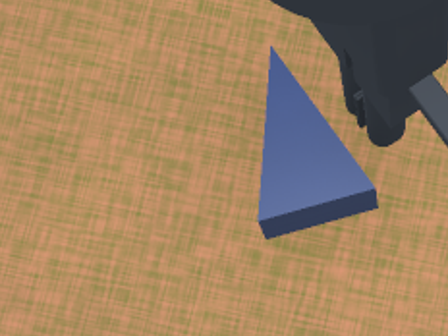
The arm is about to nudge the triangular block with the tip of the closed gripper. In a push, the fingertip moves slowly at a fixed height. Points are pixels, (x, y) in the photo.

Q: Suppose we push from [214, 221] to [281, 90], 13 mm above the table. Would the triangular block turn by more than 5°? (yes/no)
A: yes
